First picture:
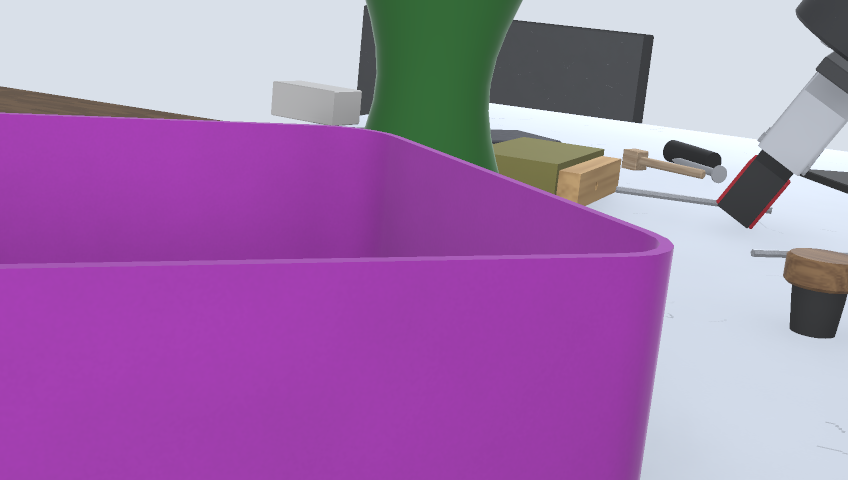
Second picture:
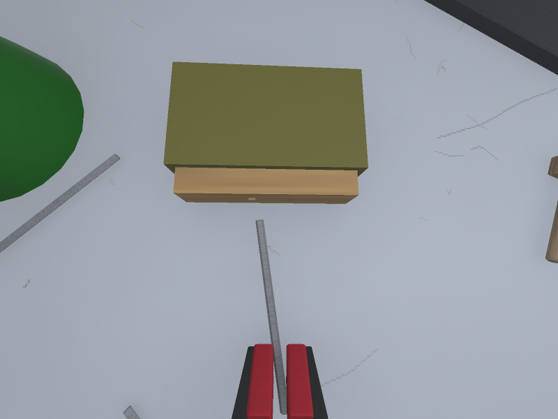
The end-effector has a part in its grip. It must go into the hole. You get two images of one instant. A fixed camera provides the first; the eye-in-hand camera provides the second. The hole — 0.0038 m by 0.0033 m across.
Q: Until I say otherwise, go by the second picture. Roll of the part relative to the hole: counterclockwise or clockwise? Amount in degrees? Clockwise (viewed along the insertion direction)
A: Can't tell exactly from this view: somewhere between 2° clockwise and 31° counterclockwise. I'd look again from closer, or from another side.

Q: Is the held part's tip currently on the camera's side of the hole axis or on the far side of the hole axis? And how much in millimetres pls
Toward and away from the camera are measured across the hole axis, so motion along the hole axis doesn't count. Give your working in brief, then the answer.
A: The second picture: leading end at (259, 220), hole at (252, 199)
The first picture: leading end at (616, 189), hole at (596, 186)
Let g be the gap along the axis, d the offset away from the second picture's camera, and s the offset to the right in the second picture
s ≈ 2.7 mm
In the second picture it looks 8.0 mm out along the axis: 0.97 g + 0.22 d = 8.0
In the first picture it looks -0.1 mm across the axis (down is positive): 0.99 d - 0.12 s = -0.1
Solving: g = 8.2 mm, d = 0.2 mm
Answer: far side, 0.2 mm

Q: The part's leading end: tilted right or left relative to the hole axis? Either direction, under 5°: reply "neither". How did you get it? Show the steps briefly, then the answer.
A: Leading end at (259, 220)
50 mm back along its center line: (278, 361)
If it were straight, that would be at (257, 363)
The difference has a component of 20.6 px right
At about 2.88 px/mm, that's 20.6 / 2.88 = 7.2 mm
Its rear end leans asin(7.2 / 50) = 8° that way, so its leading end points left
Answer: left

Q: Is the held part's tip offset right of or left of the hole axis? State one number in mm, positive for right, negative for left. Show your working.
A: Leading end at (259, 220), hole at (252, 199)
Gap along the axis ≈ 8.2 mm
Pushed straight in, it lands at (259, 199)
Its miss has a component of 7.0 px right
Scale that way ≈ 2.58 px/mm
Offset = 7.0 / 2.58 = 2.7 mm
Answer: +2.7

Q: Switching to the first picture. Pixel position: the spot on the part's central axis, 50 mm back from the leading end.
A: (733, 205)

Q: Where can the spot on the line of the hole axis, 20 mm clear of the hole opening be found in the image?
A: (641, 193)

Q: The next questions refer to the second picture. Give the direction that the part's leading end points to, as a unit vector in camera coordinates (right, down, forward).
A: [-0.14, -0.97, 0.18]

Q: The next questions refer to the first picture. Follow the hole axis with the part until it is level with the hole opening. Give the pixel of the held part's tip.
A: (598, 186)

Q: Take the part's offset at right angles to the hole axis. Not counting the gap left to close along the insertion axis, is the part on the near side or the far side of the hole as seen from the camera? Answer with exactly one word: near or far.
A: far

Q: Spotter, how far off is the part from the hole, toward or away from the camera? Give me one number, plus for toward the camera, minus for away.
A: -2.7 mm
